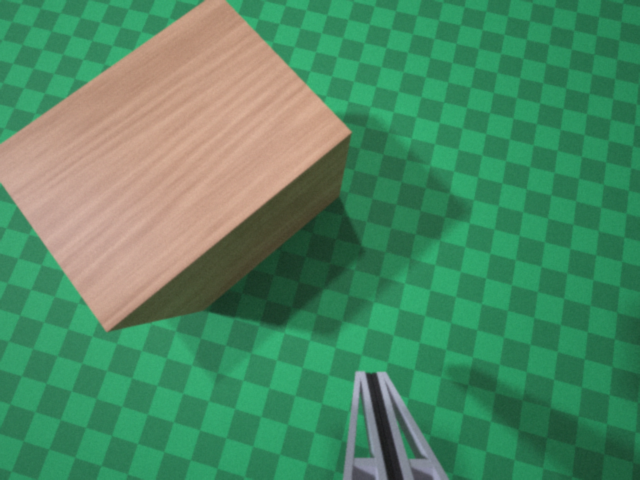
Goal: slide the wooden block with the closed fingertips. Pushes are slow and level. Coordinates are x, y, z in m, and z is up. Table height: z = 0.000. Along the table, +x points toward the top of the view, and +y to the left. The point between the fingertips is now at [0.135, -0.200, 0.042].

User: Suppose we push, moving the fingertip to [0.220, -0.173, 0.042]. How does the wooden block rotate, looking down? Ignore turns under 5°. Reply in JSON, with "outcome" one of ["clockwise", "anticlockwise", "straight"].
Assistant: {"outcome": "anticlockwise"}

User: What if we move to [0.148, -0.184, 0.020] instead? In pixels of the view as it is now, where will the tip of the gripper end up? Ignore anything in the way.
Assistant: [319, 322]

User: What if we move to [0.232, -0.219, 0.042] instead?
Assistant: [414, 95]
